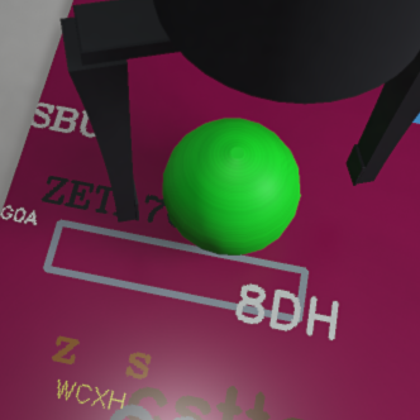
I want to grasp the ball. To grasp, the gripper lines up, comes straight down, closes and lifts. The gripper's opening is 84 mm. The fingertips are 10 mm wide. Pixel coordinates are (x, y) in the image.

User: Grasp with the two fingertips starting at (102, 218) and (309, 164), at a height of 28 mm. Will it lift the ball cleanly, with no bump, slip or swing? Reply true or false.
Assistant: true
